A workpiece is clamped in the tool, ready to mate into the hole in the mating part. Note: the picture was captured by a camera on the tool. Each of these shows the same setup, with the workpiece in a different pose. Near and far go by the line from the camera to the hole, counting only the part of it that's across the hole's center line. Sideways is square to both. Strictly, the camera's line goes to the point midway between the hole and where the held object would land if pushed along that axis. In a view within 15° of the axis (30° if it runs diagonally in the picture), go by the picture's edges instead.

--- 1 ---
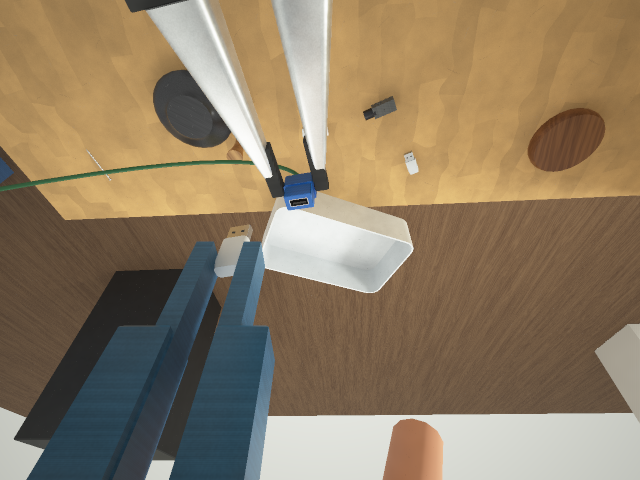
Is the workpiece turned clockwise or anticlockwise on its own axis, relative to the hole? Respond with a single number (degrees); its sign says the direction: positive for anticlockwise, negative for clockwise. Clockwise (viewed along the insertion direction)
+1

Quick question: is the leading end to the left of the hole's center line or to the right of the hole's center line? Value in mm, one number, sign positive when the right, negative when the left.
-32

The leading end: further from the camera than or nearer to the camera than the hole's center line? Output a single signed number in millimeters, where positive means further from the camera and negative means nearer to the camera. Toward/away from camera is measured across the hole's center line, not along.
-7
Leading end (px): (241, 228)
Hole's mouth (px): (299, 202)
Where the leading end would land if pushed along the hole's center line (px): (255, 184)

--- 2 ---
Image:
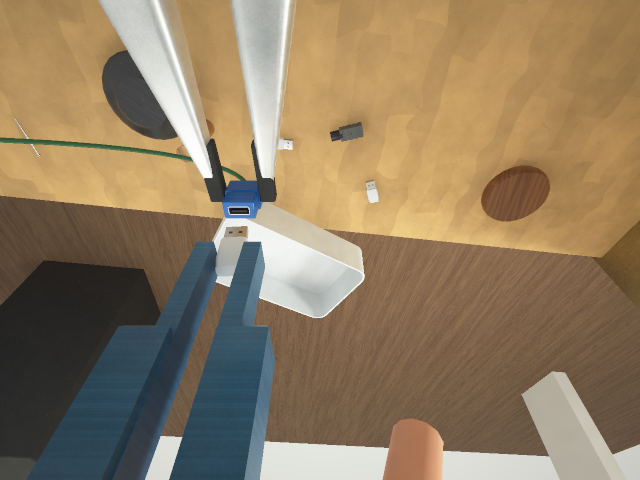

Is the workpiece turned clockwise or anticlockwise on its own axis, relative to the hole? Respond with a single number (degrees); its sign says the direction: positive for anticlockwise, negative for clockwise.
0

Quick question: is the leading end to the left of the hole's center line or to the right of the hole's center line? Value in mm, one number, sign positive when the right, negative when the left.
+3

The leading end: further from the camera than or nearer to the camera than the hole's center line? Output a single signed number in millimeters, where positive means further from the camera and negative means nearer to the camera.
-5

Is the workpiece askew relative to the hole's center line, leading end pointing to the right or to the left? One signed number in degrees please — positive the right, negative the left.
-5
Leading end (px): (237, 229)
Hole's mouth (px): (239, 210)
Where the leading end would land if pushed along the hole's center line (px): (245, 206)

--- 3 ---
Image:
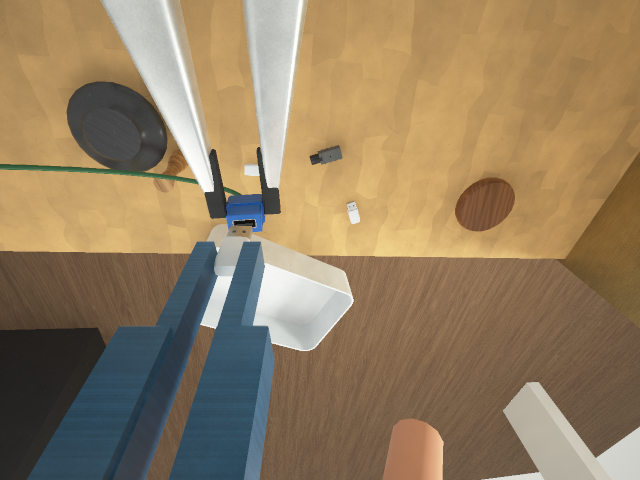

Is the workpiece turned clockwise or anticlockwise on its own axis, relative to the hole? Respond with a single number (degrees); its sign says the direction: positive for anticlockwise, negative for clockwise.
-1

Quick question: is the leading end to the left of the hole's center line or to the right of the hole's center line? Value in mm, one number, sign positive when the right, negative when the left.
-1

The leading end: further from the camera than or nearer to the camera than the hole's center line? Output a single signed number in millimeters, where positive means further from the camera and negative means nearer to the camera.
-1

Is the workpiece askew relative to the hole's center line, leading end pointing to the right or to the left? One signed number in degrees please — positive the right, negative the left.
+6
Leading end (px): (241, 228)
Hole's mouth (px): (244, 224)
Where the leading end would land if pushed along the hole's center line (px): (242, 222)

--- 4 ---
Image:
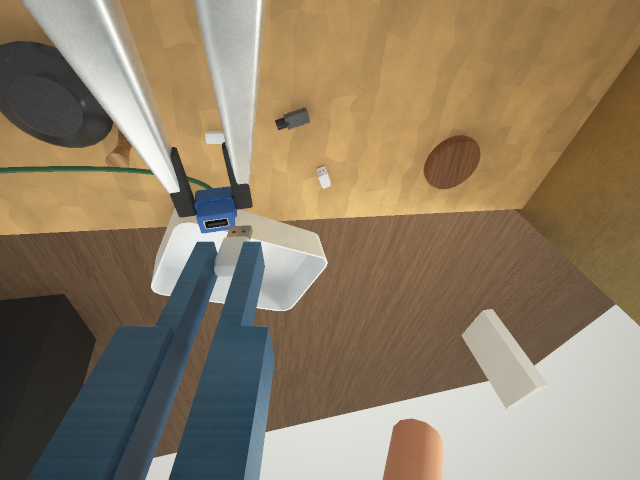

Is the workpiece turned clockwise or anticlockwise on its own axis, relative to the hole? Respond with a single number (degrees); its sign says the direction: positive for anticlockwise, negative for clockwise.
+2

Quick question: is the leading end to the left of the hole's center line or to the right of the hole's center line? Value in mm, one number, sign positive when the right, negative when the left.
+14

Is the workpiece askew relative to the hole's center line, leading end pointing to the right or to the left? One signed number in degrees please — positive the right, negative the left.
+15
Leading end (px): (241, 228)
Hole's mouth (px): (216, 223)
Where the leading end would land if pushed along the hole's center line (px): (240, 220)

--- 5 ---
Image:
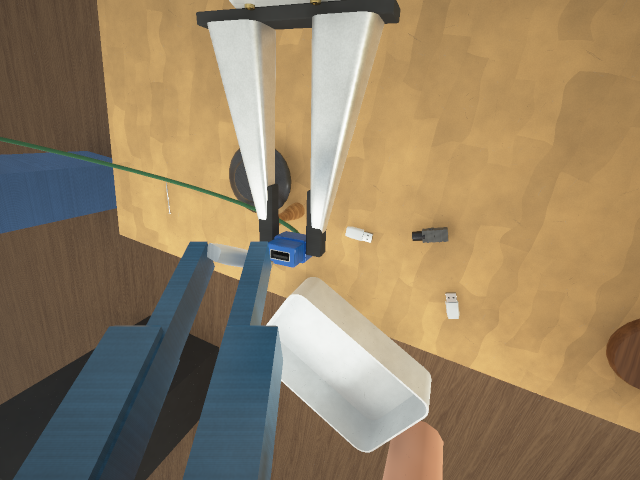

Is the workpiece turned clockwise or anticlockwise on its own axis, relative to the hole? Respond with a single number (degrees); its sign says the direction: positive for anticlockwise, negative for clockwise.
-5

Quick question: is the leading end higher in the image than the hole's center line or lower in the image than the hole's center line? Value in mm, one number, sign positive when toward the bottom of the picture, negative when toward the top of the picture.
-1

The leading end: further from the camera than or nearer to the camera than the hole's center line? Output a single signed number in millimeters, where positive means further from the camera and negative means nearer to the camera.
+1

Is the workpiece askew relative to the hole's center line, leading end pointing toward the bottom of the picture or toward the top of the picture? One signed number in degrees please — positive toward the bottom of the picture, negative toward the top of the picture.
+31
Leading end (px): (266, 262)
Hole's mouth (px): (279, 255)
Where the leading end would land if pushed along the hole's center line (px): (277, 255)

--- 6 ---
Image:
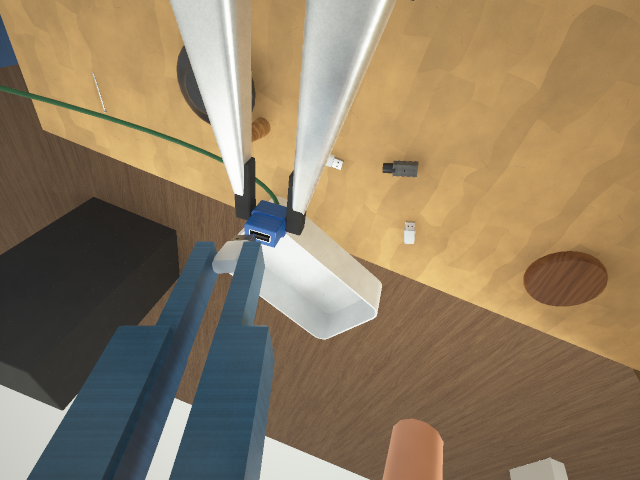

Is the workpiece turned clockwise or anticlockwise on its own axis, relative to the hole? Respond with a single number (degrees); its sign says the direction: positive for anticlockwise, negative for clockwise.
+17

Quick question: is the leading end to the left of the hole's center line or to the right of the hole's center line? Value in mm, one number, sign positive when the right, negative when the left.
-6

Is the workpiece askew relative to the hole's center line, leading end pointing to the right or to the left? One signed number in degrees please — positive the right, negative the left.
-1
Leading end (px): (245, 238)
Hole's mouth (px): (259, 236)
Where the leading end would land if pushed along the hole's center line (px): (250, 231)

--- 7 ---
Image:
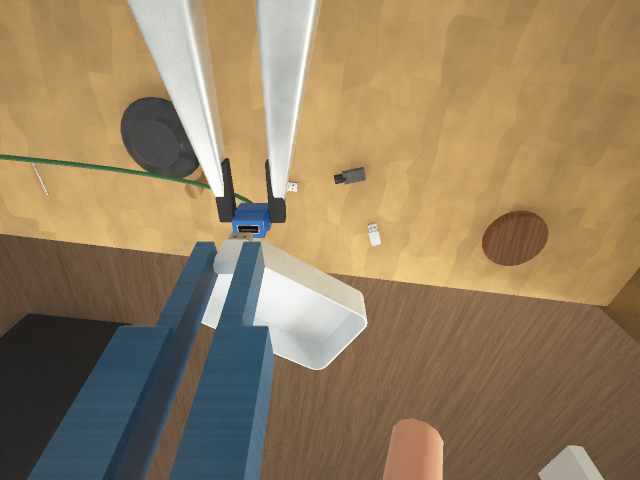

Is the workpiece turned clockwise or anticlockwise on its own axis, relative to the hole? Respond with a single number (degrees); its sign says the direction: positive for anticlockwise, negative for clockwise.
+1

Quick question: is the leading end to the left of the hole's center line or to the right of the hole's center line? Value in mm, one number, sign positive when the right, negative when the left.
-1

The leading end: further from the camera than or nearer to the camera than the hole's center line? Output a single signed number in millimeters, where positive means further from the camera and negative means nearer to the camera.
-3

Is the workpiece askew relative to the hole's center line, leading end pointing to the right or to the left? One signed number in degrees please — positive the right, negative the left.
0
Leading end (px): (242, 235)
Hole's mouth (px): (248, 229)
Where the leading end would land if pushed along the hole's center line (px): (248, 224)

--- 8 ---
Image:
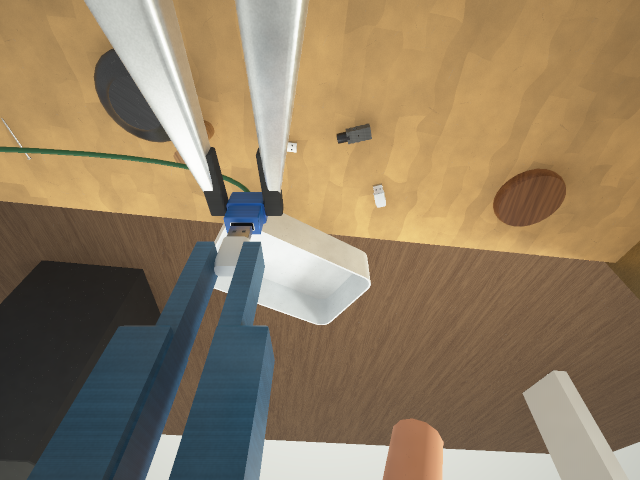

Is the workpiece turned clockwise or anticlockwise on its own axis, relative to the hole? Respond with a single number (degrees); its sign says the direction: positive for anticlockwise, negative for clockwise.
0

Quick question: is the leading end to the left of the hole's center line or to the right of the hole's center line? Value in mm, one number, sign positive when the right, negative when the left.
0

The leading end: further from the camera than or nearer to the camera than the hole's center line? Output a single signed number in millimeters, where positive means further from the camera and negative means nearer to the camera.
0

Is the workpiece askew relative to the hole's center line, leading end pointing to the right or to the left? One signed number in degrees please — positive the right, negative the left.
0
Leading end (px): (241, 228)
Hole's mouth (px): (242, 226)
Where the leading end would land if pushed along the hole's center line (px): (242, 226)
